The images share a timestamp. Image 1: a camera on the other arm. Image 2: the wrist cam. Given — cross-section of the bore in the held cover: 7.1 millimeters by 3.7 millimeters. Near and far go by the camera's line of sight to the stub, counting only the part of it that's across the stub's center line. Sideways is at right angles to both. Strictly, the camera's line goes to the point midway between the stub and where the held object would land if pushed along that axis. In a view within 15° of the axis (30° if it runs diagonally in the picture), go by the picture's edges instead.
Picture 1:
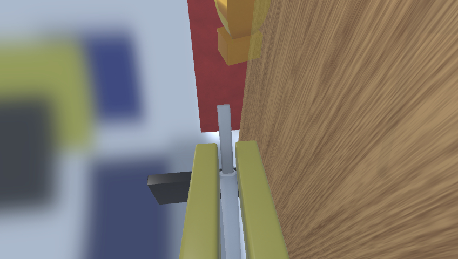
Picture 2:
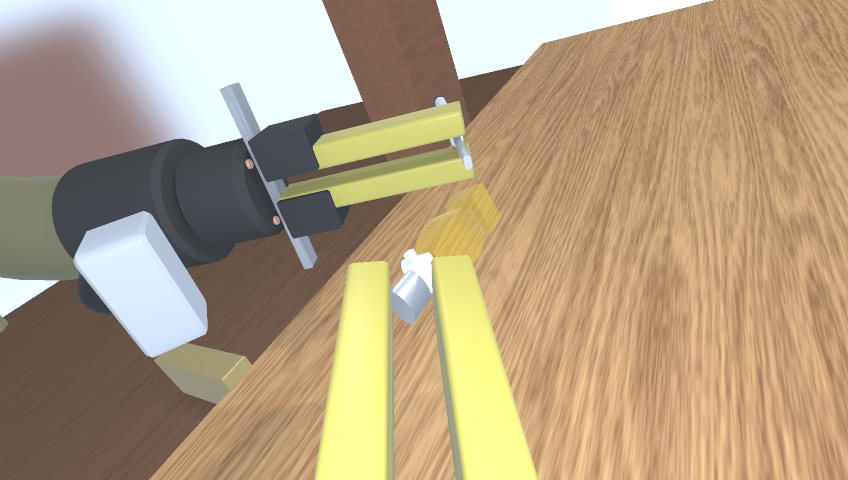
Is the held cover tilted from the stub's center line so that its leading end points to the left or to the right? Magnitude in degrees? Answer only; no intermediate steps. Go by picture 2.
Right, 32.6°
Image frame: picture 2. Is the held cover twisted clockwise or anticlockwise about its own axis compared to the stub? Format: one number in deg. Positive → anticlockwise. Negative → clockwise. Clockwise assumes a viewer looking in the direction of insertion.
18.5
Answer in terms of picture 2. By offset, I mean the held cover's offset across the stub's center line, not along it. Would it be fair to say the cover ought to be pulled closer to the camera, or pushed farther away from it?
pulled
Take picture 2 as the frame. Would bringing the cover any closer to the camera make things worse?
No
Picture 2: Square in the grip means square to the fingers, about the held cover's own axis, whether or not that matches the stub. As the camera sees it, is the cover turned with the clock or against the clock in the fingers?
against
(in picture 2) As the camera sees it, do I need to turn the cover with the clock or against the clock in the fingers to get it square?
with
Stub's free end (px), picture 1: (223, 105)
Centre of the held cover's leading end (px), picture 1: (239, 53)
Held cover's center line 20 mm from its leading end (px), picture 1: (240, 13)
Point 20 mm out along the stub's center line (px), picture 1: (220, 66)
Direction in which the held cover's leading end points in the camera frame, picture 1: [0.00, 0.58, 0.82]
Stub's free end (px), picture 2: (467, 162)
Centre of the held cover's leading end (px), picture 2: (479, 204)
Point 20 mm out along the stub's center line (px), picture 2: (475, 178)
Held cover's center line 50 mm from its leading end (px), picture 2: (421, 280)
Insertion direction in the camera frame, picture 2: [-0.06, -0.48, 0.88]
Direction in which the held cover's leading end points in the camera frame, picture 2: [0.47, -0.56, 0.69]
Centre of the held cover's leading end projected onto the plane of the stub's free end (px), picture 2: (469, 181)
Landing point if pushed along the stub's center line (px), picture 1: (240, 104)
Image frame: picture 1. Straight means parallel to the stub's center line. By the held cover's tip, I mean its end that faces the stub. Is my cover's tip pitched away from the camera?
Yes.
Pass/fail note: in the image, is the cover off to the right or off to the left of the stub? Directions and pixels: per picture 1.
Off to the right
